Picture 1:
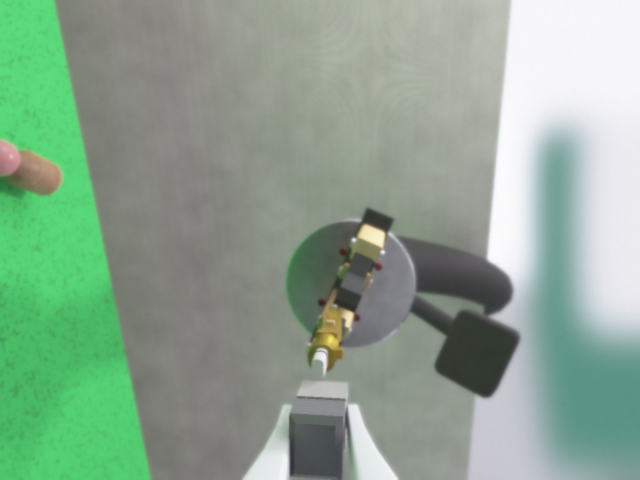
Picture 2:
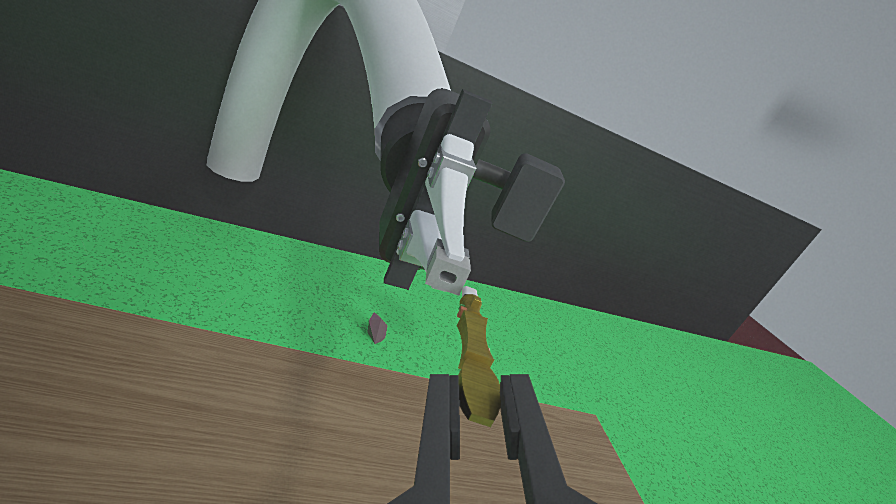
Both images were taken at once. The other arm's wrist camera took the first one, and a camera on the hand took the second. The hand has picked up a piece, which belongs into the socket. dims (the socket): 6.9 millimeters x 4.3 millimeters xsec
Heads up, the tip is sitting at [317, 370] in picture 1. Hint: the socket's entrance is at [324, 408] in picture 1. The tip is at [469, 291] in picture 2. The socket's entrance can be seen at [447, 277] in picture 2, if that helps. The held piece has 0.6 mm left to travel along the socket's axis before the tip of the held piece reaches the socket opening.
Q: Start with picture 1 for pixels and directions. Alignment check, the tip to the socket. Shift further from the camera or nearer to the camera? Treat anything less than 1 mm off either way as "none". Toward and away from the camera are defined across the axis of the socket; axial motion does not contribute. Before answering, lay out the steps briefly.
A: Picture 1: tip at [317, 370], socket at [324, 408]
Picture 2: tip at [469, 291], socket at [447, 277]
Let g be the gap along the axis, d the offset away from picture 1's camera, and s the offset to the right in picture 1
s ≈ -4.8 mm
In picture 1 it looks 9.0 mm out along the axis: 0.38 g - 0.92 d - 0.04 s = 9.0
In picture 2 it looks 8.6 mm across the axis (right is positive): -0.99 d + 0.12 s = 8.6
Solving: g = 0.7 mm, d = -9.3 mm
So: further
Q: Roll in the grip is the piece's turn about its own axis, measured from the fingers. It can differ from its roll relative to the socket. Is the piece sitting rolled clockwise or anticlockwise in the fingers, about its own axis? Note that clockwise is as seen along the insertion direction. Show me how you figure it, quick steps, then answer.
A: Across its tip, its midline runs from [311, 369] to [323, 370]
Square in the fingers, that would run from [311, 367] to [323, 372]
So it's rolled about 22° clockwise
So: clockwise
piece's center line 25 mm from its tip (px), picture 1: [326, 345]
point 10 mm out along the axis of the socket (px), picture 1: [328, 394]
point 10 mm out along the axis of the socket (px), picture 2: [447, 288]
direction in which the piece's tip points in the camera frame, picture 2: [0.00, -0.38, 0.93]
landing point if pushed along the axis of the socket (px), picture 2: [469, 290]
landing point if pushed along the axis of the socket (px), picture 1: [317, 370]
